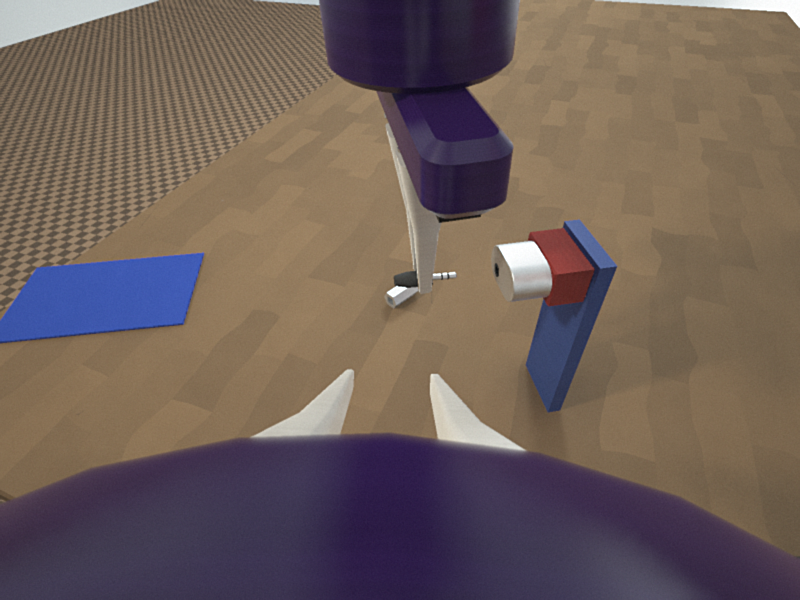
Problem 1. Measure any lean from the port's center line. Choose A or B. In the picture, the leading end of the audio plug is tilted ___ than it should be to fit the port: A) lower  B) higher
A

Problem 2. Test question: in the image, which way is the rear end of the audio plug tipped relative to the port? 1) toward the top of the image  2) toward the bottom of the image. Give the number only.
1

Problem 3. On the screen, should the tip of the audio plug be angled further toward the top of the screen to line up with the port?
Yes
